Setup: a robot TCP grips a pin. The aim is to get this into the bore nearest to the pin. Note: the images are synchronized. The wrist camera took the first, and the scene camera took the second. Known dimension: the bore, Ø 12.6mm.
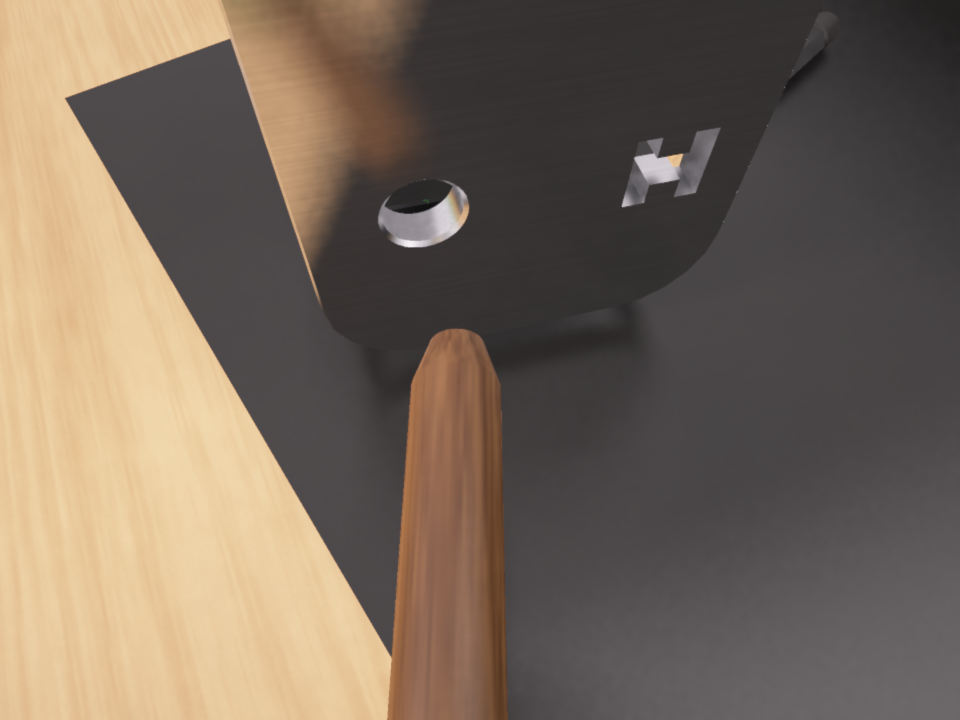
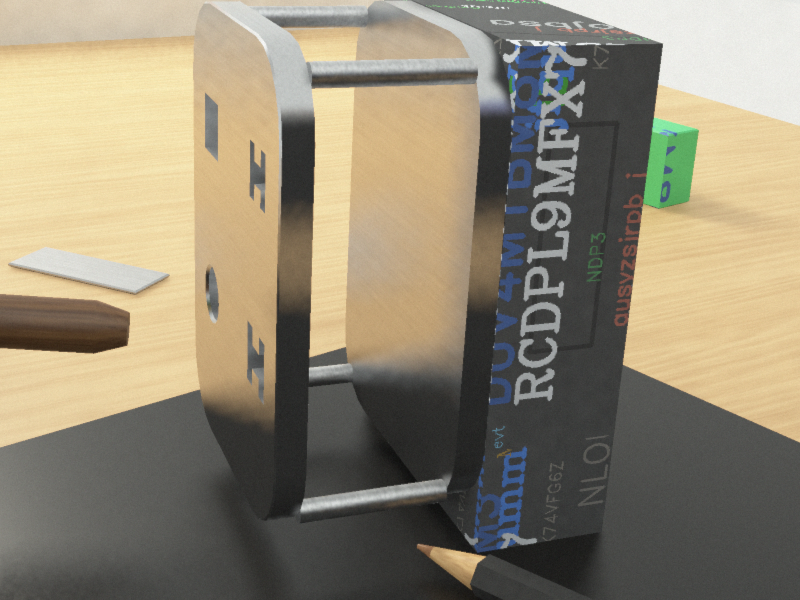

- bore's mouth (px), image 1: [424, 215]
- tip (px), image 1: [457, 345]
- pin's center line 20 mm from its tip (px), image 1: [453, 472]
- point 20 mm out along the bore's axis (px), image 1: [455, 320]
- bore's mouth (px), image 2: [211, 293]
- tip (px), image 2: [128, 328]
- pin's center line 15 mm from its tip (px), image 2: [61, 324]
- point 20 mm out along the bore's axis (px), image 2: [125, 301]
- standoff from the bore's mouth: 20 mm
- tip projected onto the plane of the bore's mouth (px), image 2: [212, 321]
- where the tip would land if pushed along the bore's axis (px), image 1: [427, 245]
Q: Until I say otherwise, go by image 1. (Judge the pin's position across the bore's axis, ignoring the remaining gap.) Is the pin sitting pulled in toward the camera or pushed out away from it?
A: Pushed out away from the camera, 7 mm.
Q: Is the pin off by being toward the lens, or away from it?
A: Away from the lens, 7 mm.
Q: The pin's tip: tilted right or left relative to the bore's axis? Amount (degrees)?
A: 14.3 degrees right
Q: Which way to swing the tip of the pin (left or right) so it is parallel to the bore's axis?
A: left
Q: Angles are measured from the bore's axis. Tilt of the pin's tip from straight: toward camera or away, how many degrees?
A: Away, 5.6°
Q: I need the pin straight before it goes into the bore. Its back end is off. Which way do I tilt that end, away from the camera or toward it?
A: Away from the camera.
